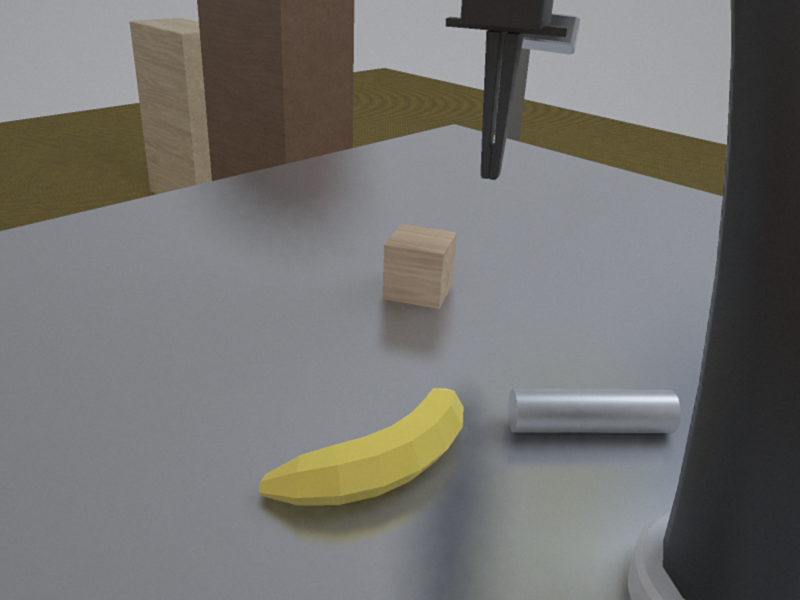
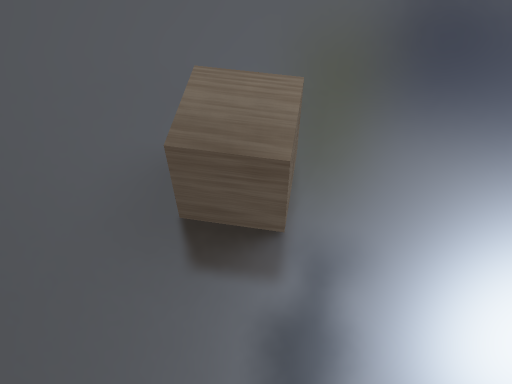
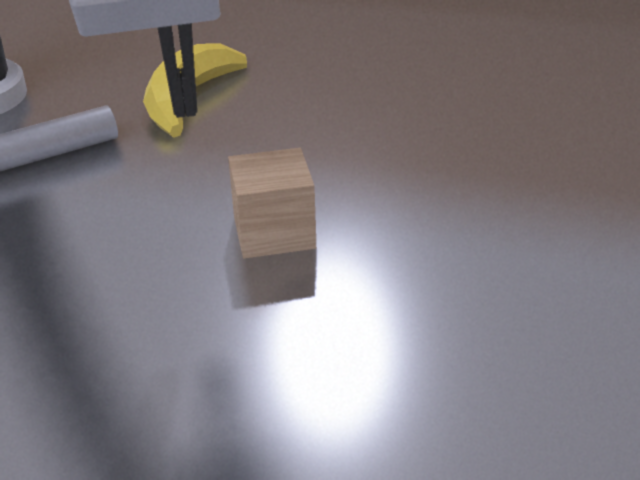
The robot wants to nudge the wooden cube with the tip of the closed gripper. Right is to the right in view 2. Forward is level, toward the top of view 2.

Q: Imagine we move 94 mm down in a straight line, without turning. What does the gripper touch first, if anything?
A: Nothing
